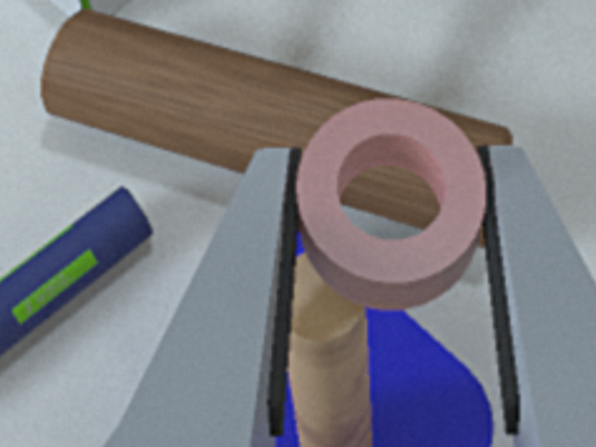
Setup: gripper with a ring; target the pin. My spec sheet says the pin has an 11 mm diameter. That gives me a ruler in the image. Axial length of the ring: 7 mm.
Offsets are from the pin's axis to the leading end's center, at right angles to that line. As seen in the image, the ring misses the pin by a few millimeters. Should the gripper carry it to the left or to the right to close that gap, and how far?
To the left, 8.5 mm
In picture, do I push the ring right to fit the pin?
No
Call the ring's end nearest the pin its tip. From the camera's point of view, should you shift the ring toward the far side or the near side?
The far side
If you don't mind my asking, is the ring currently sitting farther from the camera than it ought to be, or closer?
closer
